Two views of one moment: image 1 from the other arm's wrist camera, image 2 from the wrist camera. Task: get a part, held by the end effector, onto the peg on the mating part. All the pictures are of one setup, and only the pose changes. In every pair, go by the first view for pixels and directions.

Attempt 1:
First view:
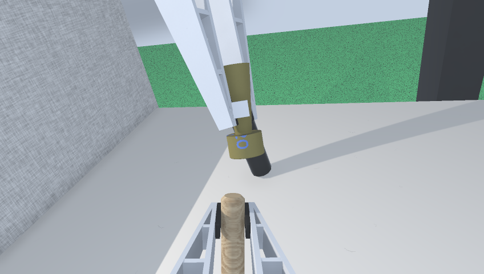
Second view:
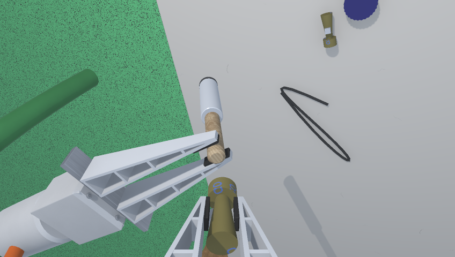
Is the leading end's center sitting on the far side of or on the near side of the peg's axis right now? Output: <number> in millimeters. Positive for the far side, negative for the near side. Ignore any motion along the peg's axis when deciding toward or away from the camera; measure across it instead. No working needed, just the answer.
-2.1
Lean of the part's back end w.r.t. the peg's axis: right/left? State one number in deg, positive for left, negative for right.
9
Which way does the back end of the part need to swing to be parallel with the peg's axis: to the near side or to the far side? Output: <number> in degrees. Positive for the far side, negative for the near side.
1
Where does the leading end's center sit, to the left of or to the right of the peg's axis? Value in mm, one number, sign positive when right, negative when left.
8.0
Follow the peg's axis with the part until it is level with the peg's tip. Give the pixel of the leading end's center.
(247, 196)
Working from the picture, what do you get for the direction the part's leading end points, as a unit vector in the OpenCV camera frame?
[0.15, 0.98, 0.13]

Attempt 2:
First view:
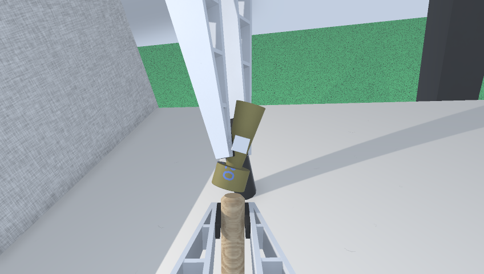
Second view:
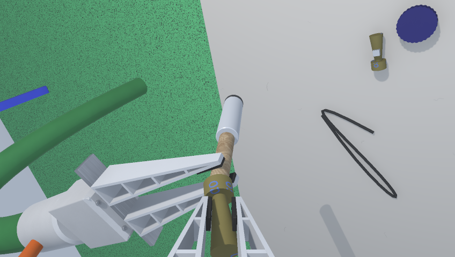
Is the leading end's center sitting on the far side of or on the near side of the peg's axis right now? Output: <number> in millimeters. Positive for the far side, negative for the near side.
1.9
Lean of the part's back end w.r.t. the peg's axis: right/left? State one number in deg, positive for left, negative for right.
-16
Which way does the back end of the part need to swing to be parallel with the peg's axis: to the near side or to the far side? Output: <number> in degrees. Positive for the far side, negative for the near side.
-5
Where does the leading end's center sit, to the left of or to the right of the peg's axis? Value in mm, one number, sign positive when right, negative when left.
-2.8
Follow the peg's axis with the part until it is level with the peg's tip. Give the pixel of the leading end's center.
(227, 194)
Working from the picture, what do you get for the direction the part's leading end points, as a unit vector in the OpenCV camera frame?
[-0.27, 0.96, 0.02]

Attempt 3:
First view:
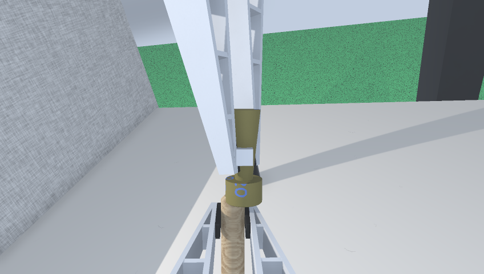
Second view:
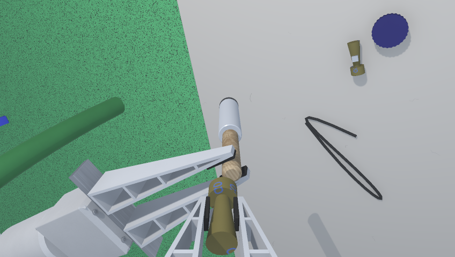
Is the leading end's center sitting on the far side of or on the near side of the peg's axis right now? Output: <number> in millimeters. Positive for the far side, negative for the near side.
-10.6
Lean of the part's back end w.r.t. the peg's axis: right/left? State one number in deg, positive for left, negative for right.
0
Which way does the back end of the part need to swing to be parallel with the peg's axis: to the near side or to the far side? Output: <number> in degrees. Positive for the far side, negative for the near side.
1
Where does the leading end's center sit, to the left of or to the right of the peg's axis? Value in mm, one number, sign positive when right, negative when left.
6.0
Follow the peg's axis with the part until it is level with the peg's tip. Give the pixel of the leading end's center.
(243, 201)
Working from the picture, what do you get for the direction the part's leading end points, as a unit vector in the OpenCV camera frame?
[0.00, 0.99, 0.13]

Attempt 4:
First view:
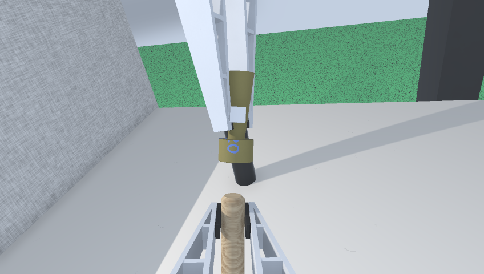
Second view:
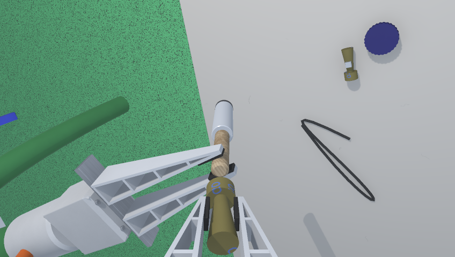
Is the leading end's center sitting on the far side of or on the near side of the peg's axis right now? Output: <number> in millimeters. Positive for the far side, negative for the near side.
0.4
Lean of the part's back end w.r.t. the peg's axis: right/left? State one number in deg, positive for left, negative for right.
-2
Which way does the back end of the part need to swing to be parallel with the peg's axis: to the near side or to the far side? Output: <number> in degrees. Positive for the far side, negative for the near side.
-3
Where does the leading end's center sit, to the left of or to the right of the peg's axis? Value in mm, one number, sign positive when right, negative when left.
1.5
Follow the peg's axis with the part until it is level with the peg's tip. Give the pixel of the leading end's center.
(235, 195)
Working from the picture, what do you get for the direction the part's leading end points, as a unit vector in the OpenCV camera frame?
[-0.04, 1.00, 0.07]
